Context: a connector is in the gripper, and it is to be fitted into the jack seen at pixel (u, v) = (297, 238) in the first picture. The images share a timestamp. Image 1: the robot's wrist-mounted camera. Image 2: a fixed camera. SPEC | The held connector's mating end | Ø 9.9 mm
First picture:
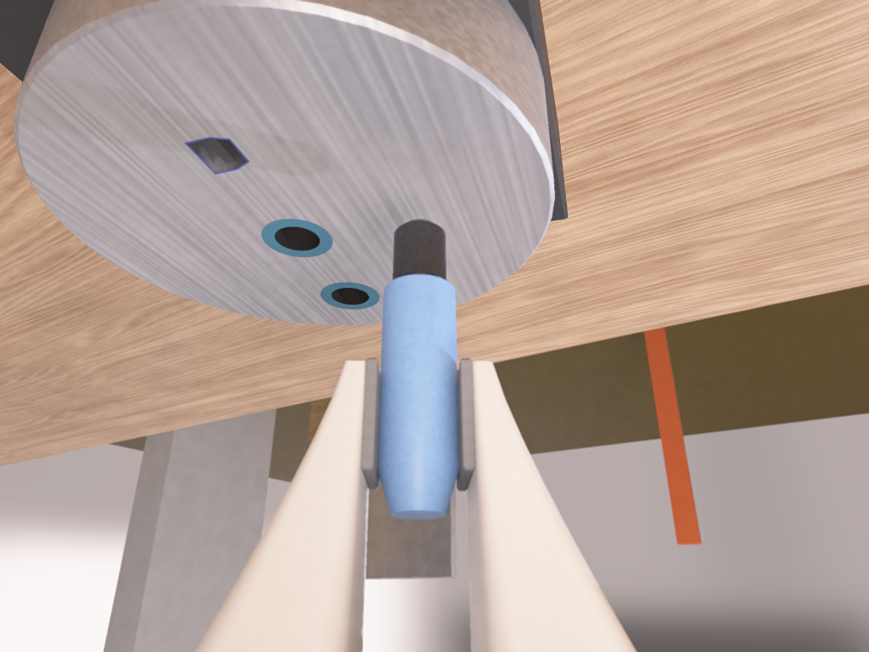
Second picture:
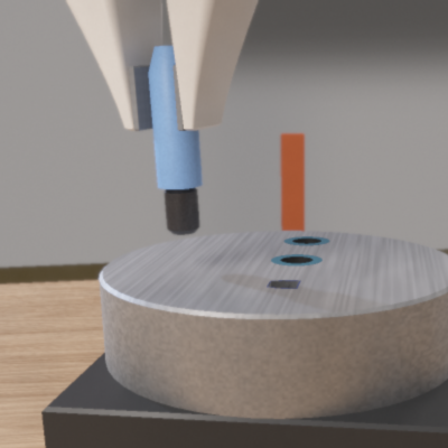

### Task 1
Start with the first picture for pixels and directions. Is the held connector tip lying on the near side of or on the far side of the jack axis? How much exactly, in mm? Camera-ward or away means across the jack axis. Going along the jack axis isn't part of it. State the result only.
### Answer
23 mm to the near side
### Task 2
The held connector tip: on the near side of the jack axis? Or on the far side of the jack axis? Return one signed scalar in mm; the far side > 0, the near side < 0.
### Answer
-23
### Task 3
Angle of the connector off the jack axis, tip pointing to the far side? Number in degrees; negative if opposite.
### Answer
2
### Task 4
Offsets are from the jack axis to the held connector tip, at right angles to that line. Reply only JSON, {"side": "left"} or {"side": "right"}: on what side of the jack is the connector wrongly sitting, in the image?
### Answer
{"side": "right"}
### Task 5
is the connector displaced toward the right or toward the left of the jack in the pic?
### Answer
toward the right
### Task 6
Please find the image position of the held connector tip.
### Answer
(419, 229)
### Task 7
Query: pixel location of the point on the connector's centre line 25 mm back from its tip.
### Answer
(419, 348)
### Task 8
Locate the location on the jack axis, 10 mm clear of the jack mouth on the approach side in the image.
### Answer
(293, 277)
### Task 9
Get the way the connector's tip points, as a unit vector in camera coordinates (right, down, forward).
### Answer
[0.00, -0.89, 0.45]
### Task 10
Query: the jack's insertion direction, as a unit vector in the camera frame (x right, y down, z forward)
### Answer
[0.01, -0.91, 0.41]
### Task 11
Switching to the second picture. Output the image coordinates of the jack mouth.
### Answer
(296, 260)
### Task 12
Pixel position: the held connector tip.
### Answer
(183, 232)
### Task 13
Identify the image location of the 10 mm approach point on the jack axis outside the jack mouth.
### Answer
(296, 228)
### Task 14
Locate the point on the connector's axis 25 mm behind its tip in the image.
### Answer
(177, 147)
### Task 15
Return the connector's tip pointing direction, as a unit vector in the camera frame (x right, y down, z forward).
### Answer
[0.04, 0.95, 0.31]
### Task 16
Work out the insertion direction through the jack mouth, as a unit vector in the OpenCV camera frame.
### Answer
[0.02, 0.96, 0.28]
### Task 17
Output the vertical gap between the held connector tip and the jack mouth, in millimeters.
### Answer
10
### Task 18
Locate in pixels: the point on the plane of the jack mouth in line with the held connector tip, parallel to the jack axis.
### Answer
(185, 265)
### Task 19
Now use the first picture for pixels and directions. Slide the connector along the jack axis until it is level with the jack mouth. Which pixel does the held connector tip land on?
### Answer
(420, 187)
